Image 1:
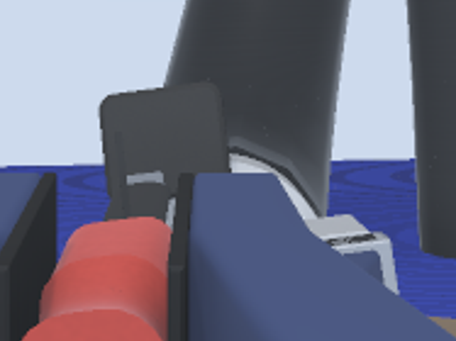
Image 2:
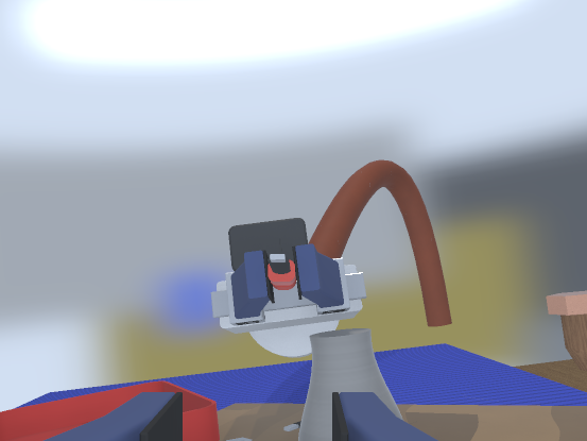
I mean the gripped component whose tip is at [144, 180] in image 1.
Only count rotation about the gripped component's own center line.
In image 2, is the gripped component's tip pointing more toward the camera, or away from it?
Toward
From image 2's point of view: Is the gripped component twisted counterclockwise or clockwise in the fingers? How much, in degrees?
Clockwise, 7°
